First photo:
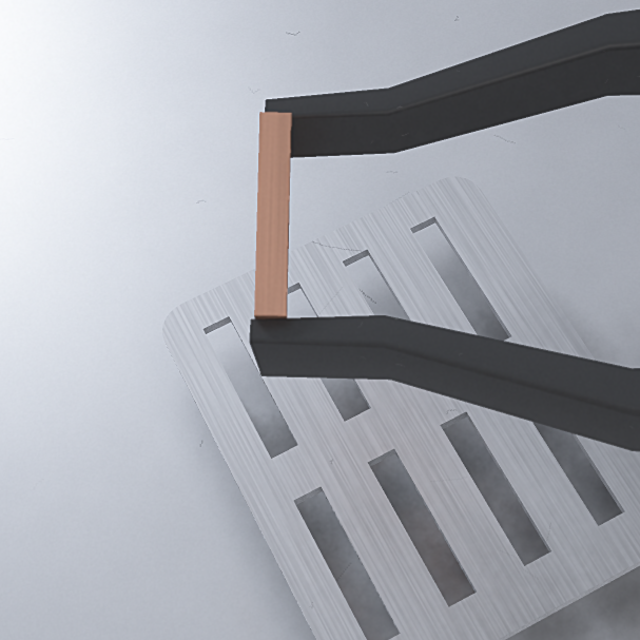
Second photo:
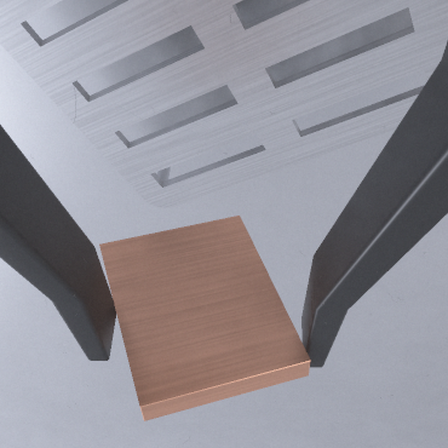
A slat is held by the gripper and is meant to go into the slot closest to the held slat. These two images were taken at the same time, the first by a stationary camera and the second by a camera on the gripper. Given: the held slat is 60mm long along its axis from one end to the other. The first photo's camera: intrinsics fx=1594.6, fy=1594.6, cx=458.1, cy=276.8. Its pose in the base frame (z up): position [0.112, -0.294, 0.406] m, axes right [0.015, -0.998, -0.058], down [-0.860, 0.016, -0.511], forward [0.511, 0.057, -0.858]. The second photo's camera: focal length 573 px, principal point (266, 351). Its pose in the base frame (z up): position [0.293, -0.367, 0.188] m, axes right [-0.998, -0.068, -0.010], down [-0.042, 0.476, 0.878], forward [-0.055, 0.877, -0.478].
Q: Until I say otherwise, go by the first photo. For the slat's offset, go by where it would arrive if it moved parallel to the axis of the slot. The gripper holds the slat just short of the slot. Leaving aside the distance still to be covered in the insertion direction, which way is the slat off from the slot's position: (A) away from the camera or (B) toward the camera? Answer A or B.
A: B
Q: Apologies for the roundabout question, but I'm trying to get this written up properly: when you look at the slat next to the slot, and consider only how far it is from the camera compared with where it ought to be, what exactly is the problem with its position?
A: It's too close to the camera
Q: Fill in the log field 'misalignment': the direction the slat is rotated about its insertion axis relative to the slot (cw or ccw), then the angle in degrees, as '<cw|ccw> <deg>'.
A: cw 28
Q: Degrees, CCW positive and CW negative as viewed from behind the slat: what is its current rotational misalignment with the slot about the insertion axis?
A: -28°
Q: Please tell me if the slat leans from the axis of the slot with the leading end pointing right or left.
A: left
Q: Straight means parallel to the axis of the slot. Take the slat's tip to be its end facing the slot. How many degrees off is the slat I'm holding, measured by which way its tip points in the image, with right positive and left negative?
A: -3°
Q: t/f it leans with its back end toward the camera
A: true
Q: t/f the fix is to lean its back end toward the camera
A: false
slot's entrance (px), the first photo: (321, 350)
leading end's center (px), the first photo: (274, 270)
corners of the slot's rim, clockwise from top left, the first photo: (273, 294), (298, 282), (371, 408), (344, 421)
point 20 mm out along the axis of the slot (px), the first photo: (311, 314)
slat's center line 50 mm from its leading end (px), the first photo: (273, 224)
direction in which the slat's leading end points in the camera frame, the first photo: [-0.11, 0.20, 0.97]
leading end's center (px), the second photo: (172, 237)
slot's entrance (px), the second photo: (174, 118)
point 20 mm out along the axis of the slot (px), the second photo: (169, 160)
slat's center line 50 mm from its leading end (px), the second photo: (217, 359)
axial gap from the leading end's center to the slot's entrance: 47.6 mm
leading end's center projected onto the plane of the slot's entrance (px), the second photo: (184, 131)
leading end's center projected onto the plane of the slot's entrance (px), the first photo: (301, 360)
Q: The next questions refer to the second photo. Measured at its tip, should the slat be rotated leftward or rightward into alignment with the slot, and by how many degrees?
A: Rightward, 17°
